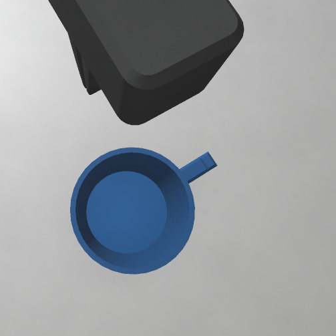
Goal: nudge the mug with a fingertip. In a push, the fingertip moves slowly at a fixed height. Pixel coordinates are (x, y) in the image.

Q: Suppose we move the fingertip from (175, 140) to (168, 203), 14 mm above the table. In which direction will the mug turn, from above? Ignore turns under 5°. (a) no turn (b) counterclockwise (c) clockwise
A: c
